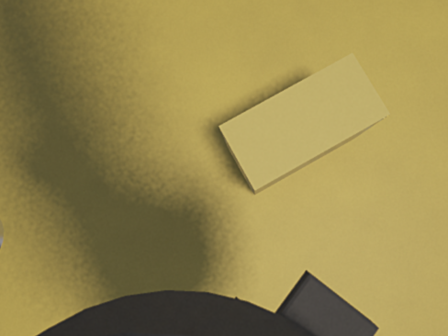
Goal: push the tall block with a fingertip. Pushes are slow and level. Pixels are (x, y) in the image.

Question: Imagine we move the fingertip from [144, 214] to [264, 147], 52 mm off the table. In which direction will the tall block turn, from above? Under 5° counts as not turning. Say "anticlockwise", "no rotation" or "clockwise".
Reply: no rotation
